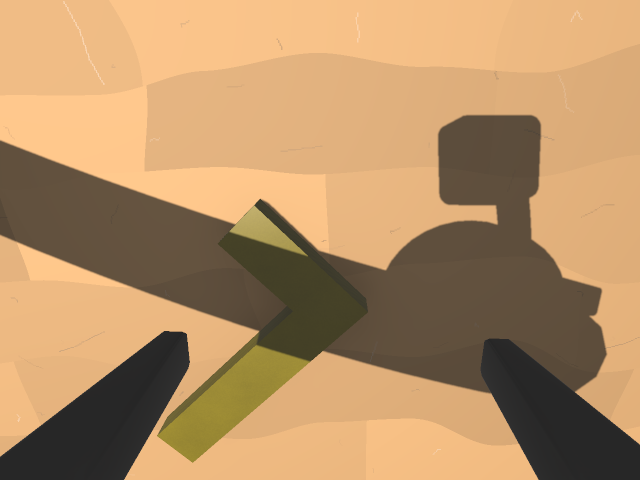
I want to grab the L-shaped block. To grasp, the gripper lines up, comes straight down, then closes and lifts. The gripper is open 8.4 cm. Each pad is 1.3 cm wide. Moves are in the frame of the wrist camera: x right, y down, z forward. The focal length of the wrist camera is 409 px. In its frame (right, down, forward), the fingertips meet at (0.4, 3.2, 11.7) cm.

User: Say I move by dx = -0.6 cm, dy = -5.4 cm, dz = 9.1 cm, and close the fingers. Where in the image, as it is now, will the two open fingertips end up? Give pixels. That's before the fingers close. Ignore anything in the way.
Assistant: (233, 195) and (399, 196)

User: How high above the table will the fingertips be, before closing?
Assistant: 0.9 cm

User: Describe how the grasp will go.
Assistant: A finger catches its edge, and pushes it aside.

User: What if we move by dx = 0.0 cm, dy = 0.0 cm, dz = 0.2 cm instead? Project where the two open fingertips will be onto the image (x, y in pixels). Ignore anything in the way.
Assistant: (190, 346) and (479, 353)

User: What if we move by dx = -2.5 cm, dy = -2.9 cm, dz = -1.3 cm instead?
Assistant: (77, 249) and (403, 254)
